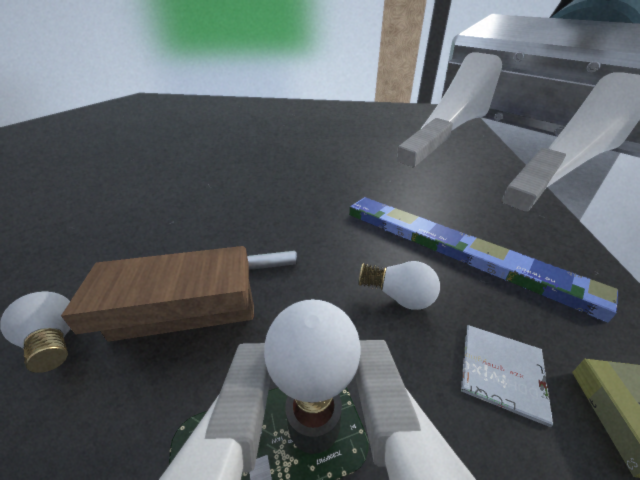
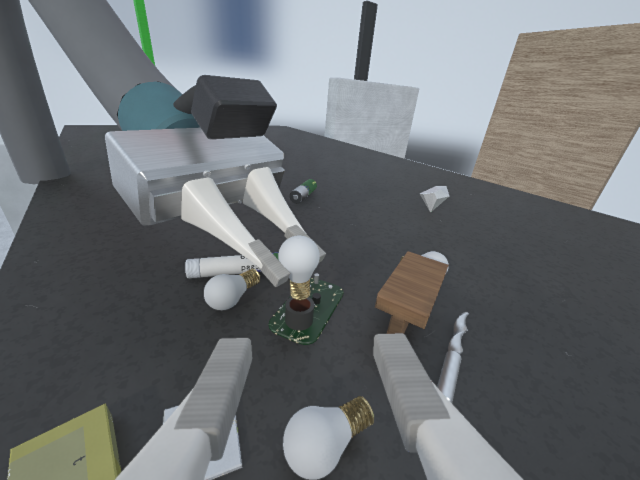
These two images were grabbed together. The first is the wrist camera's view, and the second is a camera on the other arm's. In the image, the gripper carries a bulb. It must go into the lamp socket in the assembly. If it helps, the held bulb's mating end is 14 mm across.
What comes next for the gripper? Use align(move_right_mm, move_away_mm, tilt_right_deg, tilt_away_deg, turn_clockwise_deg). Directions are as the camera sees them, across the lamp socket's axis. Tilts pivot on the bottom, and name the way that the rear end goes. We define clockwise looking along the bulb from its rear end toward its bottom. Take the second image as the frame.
align(0.0, 0.0, 4, -3, 0)

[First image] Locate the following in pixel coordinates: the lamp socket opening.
x=313, y=404

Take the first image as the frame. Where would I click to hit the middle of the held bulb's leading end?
x=313, y=392

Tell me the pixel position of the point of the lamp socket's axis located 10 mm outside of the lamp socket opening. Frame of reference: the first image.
x=313, y=391

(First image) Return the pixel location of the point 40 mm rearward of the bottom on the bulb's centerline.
x=312, y=329

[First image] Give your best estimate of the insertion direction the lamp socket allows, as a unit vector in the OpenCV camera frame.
[0.00, 0.81, 0.58]

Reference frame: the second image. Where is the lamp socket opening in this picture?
x=300, y=304

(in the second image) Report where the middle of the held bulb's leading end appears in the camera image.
x=300, y=294

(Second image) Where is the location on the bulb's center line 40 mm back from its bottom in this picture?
x=298, y=242

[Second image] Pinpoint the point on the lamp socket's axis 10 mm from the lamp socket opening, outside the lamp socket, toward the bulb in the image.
x=300, y=293

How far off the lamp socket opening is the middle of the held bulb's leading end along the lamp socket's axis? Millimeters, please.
9.1 mm

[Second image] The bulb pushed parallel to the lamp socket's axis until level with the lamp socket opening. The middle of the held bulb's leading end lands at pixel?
x=299, y=304

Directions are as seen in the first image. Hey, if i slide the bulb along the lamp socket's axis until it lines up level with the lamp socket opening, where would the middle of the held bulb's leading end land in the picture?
x=313, y=404

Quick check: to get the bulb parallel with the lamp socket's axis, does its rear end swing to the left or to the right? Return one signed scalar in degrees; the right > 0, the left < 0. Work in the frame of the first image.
0
